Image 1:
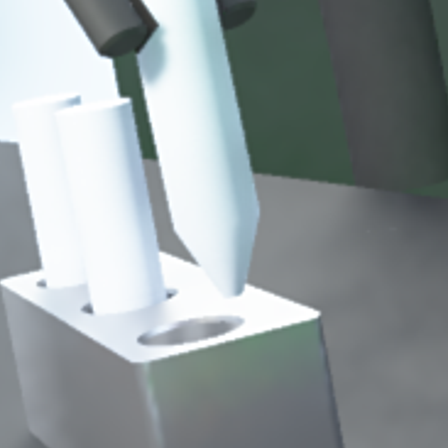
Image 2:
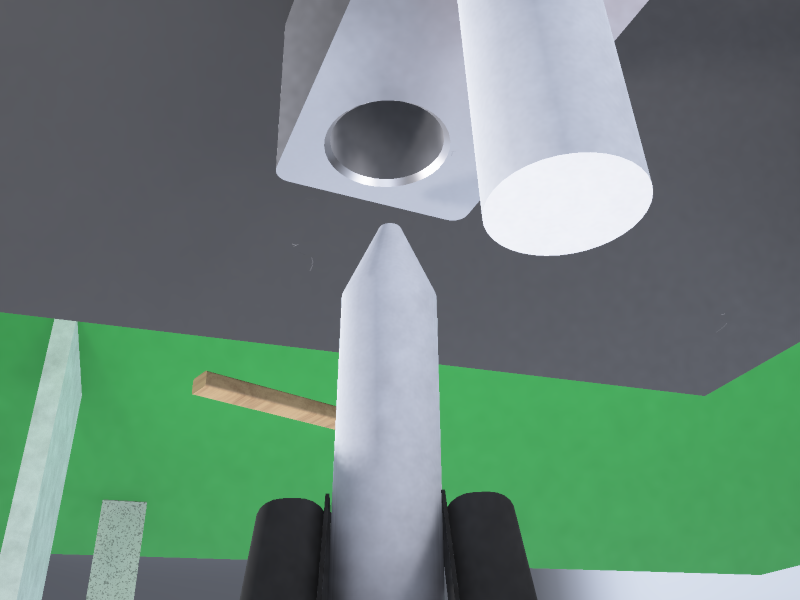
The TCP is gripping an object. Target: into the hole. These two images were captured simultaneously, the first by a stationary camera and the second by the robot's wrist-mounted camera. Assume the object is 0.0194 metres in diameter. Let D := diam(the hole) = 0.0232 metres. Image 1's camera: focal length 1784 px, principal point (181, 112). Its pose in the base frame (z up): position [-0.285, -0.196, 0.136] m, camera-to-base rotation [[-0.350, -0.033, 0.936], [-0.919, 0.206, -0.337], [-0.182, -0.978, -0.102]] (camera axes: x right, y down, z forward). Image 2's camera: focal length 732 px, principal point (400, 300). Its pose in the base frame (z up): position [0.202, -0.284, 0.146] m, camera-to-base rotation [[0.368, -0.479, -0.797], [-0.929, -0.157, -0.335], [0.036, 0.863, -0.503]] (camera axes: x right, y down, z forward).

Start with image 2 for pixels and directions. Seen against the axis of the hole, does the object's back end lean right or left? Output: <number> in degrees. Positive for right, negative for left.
-2
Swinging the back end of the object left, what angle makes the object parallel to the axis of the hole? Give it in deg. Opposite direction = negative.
-2
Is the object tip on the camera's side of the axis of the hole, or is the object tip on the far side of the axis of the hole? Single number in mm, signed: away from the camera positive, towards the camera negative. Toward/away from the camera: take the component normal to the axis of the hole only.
16.3
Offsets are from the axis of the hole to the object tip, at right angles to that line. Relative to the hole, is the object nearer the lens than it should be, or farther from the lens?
Farther
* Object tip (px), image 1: (233, 295)
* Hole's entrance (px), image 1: (191, 330)
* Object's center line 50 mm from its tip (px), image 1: (186, 77)
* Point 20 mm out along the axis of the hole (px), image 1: (175, 246)
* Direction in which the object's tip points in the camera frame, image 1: [0.21, 0.97, 0.13]
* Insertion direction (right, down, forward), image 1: [0.18, 0.98, 0.10]
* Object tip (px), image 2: (390, 229)
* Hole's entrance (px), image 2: (387, 146)
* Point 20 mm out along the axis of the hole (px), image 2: (390, 226)
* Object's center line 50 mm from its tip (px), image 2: (387, 453)
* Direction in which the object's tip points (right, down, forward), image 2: [0.00, -0.86, 0.50]
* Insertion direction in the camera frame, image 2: [-0.04, -0.86, 0.50]
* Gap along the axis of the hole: 8.9 mm
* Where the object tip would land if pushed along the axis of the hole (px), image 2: (388, 197)
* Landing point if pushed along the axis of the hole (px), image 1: (240, 333)
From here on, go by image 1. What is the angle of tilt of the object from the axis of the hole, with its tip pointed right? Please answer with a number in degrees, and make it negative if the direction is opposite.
2
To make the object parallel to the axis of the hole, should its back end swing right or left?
Right
